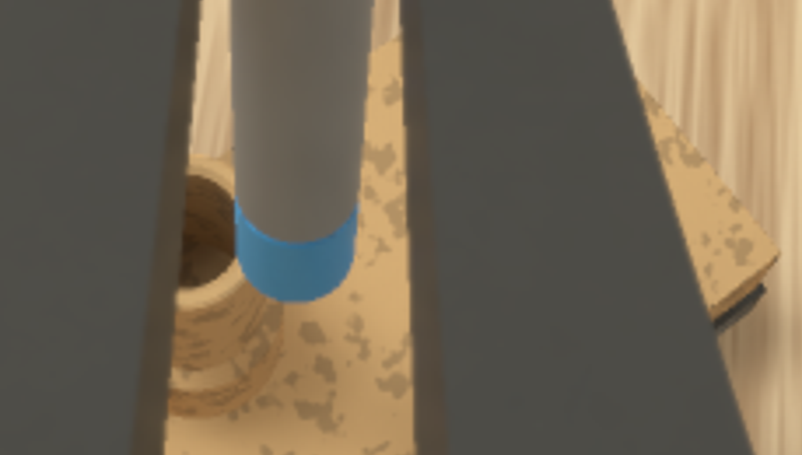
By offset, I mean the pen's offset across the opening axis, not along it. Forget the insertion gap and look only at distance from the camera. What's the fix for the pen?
Move it away from the camera.
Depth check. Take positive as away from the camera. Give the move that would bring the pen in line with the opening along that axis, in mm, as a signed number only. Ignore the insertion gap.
+5.5
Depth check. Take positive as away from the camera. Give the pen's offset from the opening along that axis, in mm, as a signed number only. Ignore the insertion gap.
-5.5
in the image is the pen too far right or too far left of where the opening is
too far right
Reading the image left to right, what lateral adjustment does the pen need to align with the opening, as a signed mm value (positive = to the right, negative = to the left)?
-10.2 mm
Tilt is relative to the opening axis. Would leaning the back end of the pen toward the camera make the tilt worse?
No
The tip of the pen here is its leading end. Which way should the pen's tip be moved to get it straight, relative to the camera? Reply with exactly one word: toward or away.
away
